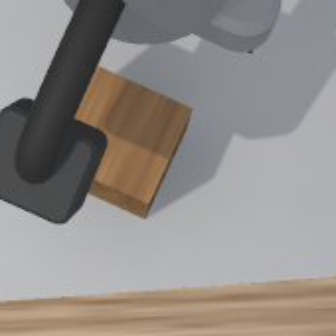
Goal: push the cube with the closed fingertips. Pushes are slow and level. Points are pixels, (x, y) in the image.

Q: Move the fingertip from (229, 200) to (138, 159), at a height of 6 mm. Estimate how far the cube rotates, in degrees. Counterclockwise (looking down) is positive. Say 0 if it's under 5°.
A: 0
